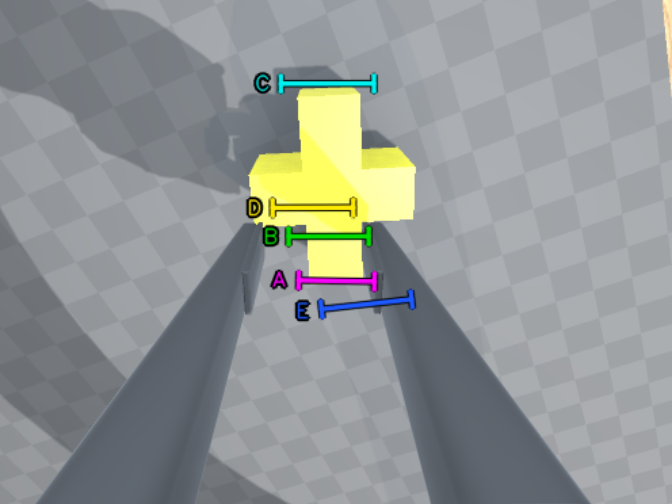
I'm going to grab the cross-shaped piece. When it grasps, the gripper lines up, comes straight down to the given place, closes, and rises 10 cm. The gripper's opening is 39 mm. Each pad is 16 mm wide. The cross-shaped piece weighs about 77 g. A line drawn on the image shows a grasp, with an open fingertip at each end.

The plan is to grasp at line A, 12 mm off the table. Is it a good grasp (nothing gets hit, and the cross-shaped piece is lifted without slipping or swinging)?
No.
